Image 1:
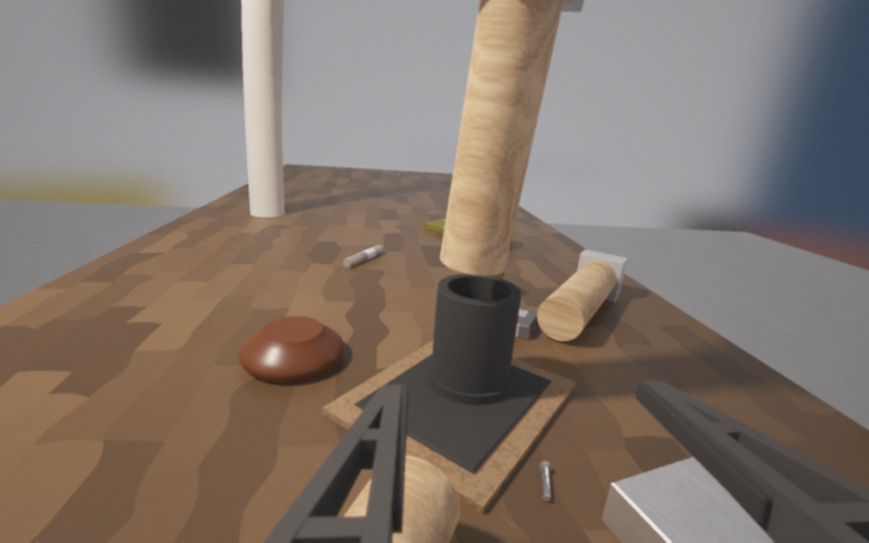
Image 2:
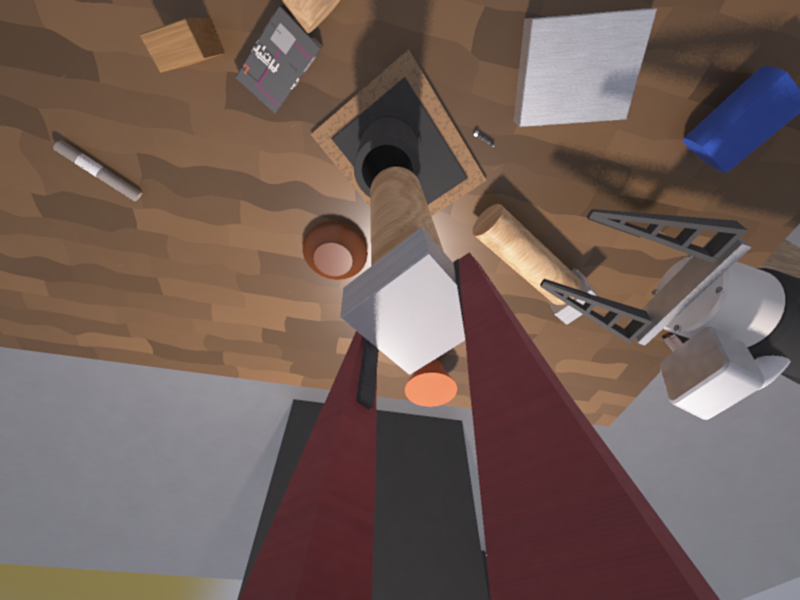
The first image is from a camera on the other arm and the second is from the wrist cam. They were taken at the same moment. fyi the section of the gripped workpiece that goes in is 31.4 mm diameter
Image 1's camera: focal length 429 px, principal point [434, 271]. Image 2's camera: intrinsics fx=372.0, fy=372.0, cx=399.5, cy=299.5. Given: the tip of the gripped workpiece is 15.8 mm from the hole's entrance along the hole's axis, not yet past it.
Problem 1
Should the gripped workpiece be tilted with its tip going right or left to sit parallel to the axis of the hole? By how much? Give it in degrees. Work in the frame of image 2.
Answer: 4° right
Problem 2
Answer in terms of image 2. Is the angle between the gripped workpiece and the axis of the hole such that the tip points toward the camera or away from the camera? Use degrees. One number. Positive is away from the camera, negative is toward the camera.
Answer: 3
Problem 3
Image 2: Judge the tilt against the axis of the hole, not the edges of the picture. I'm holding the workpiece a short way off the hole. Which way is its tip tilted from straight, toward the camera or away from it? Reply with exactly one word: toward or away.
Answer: away
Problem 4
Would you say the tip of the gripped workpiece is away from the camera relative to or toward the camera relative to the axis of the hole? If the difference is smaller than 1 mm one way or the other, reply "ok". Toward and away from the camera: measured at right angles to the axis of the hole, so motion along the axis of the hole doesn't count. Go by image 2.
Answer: away
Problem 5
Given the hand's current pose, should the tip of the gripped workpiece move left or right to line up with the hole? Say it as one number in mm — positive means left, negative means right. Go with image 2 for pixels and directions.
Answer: 6.3
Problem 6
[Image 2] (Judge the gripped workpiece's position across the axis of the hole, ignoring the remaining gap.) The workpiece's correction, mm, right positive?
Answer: -6.3 mm
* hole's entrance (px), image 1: [479, 287]
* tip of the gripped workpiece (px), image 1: [472, 262]
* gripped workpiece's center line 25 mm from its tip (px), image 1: [481, 211]
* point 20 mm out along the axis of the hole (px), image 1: [483, 250]
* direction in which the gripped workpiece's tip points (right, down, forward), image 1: [-0.14, 0.92, 0.38]
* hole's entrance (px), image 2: [387, 171]
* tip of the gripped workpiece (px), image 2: [395, 193]
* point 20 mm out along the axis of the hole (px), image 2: [386, 182]
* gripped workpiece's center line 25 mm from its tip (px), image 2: [398, 207]
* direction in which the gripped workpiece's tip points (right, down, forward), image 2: [-0.07, -0.57, 0.82]
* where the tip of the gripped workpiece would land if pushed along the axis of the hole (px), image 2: [396, 183]
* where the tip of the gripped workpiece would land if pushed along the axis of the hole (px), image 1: [469, 292]
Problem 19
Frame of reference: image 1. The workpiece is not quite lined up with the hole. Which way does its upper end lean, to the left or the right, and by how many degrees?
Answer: To the right, 4°
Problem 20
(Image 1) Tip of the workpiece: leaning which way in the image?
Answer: Left
